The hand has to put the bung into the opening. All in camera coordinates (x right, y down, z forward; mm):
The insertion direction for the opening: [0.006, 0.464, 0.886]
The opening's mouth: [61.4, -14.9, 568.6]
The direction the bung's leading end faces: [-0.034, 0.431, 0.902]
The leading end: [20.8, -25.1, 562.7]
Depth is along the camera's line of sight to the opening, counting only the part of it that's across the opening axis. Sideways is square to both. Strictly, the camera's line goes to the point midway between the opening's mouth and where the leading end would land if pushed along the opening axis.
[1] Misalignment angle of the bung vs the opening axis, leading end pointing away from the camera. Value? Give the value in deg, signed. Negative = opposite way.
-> 2
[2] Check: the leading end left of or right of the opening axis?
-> left
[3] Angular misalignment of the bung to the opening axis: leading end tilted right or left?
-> left
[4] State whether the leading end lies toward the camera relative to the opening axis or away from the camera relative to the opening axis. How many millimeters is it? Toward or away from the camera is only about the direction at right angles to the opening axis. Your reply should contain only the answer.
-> 0.8 mm away
